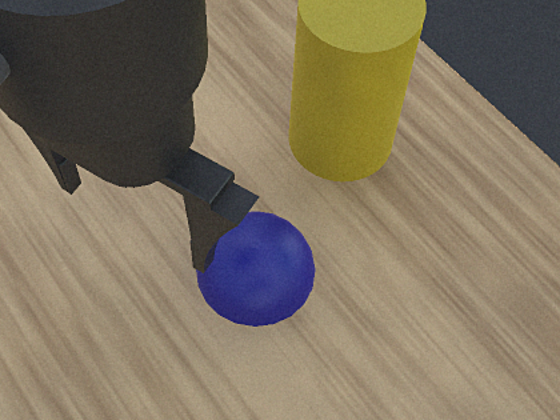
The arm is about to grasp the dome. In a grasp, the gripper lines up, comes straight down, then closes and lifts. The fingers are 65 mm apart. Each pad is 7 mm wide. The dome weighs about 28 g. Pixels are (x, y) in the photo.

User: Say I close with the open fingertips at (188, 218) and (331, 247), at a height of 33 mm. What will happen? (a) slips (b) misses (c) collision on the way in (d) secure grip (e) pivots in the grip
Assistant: b
